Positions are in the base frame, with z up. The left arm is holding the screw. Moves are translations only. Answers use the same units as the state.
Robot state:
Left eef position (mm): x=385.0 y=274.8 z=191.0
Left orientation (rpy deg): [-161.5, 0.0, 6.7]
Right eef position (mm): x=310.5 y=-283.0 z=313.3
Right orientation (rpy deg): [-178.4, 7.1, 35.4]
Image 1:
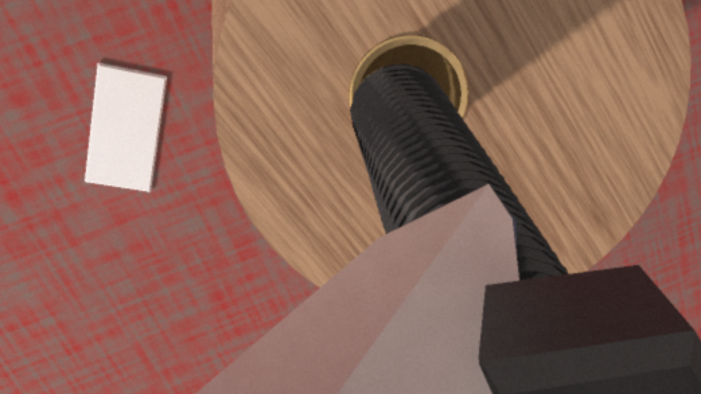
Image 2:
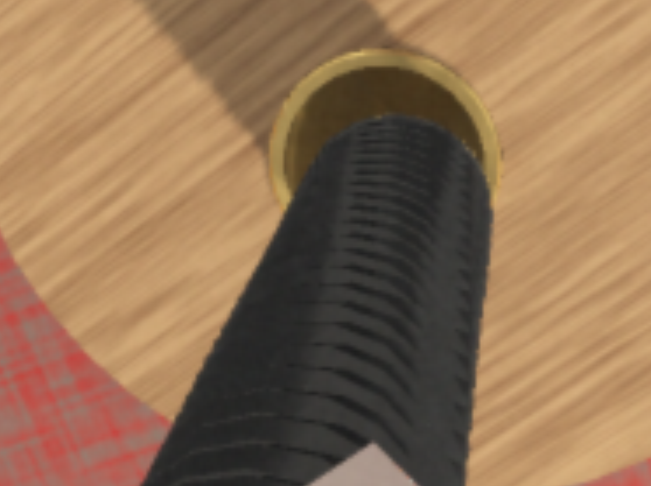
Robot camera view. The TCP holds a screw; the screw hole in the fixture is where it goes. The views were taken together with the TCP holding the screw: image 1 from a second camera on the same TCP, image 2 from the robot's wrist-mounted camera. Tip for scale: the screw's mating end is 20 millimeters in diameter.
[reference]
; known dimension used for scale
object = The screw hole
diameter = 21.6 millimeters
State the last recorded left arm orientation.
[-161.5, 0.0, 6.7]
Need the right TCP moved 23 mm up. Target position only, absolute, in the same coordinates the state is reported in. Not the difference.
x=310.5 y=-283.0 z=336.3
